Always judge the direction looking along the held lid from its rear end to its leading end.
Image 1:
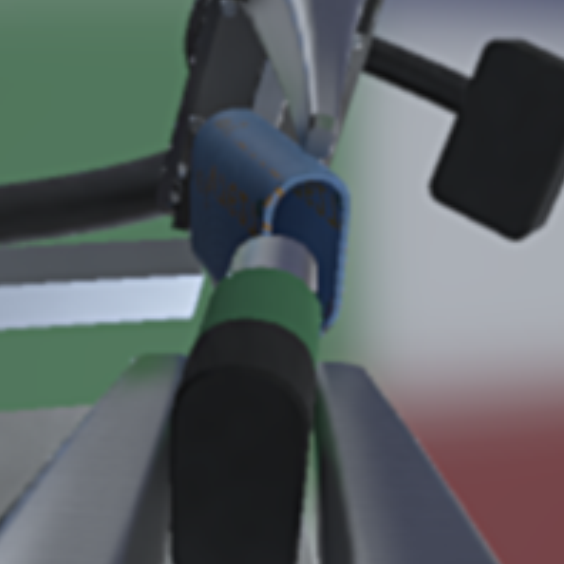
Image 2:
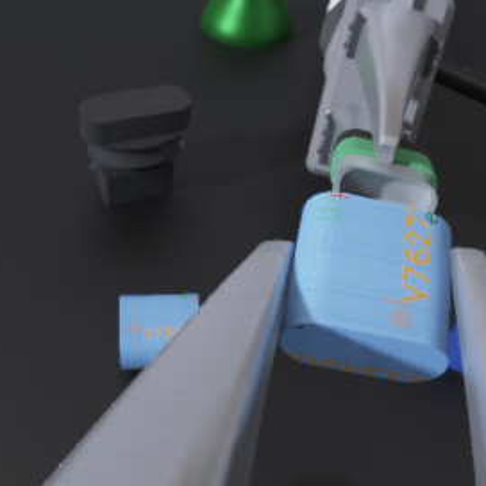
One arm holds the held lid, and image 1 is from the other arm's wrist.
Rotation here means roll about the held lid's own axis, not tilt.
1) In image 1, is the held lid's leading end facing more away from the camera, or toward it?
Toward
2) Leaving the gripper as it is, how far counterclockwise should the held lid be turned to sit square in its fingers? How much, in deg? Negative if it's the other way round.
13
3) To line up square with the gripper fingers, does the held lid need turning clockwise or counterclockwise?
Counterclockwise
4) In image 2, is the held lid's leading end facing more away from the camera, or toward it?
Away
